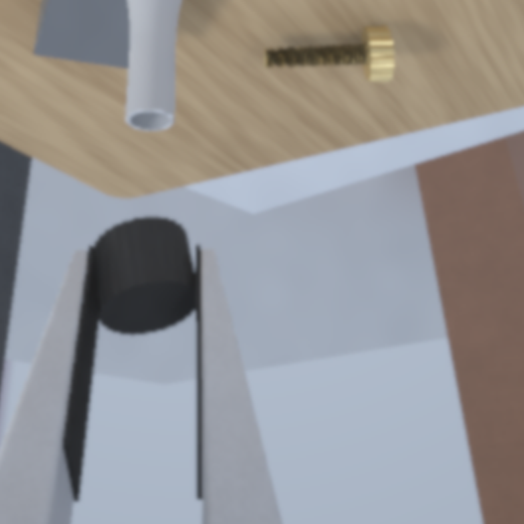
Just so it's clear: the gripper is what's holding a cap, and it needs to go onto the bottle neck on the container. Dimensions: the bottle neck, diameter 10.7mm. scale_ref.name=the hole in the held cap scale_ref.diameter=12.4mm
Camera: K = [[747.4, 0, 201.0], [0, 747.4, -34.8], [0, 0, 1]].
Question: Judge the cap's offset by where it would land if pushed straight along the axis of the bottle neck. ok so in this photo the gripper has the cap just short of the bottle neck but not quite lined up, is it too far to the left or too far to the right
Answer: too far to the left
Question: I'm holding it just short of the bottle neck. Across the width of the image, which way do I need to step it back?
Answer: To the right.
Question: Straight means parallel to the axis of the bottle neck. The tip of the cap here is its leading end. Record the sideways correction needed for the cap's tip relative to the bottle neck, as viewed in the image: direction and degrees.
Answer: Right, 10°
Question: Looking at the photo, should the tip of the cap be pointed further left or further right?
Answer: It should be pointed further right.
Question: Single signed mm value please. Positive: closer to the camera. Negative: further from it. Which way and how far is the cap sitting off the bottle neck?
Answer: 15
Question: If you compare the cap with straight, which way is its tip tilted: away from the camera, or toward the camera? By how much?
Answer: Away from the camera, 15 degrees
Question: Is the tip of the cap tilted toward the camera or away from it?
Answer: away
